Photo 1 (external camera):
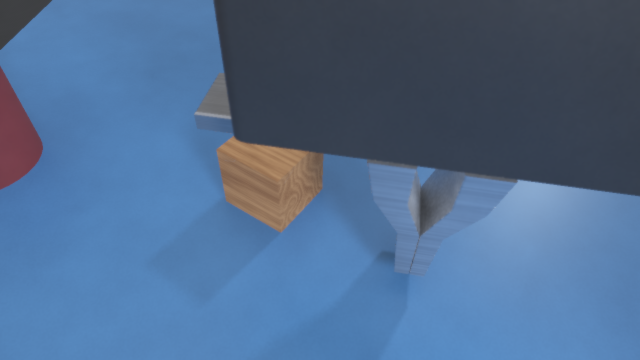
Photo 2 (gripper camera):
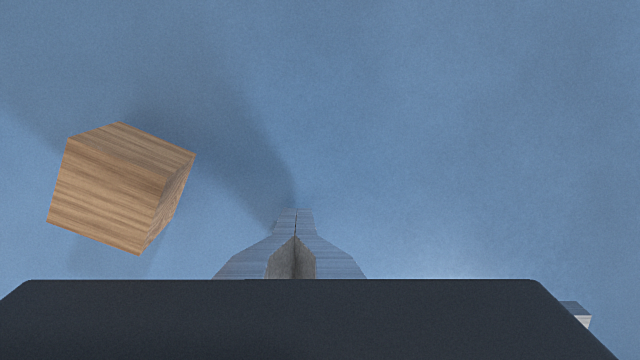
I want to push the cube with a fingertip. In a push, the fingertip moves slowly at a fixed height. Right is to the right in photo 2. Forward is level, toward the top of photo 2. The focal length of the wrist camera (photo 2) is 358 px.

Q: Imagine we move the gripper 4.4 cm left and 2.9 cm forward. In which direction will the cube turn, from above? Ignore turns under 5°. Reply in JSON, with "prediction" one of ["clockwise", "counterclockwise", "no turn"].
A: {"prediction": "counterclockwise"}

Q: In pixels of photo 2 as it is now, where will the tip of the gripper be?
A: [167, 162]

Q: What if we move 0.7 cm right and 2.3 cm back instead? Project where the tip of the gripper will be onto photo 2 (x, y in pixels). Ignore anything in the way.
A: [316, 286]
